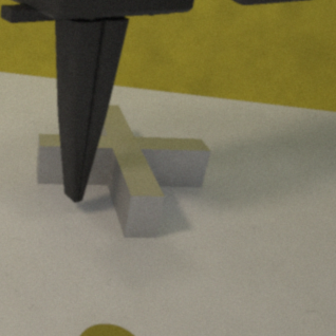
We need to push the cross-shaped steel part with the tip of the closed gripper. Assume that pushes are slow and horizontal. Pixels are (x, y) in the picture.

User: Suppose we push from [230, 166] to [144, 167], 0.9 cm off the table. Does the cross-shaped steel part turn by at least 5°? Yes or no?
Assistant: No
